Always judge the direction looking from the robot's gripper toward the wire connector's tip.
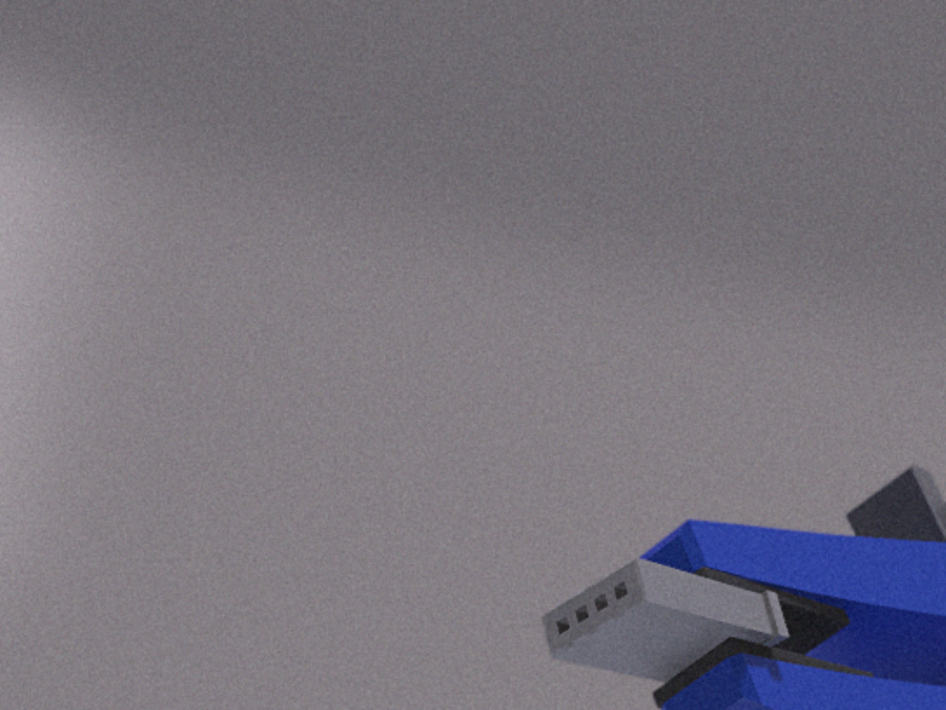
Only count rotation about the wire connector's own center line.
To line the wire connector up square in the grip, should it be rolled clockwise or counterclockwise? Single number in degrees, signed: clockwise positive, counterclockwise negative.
7
